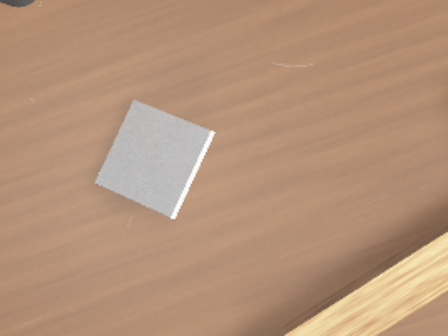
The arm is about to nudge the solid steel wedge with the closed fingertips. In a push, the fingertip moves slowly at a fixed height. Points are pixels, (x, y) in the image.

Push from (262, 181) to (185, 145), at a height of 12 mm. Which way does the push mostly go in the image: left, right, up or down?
left

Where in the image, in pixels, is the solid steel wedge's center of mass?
(163, 163)

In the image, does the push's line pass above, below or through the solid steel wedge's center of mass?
Above it

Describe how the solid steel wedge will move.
It slides, and turns counterclockwise by about 20° (seen from above).
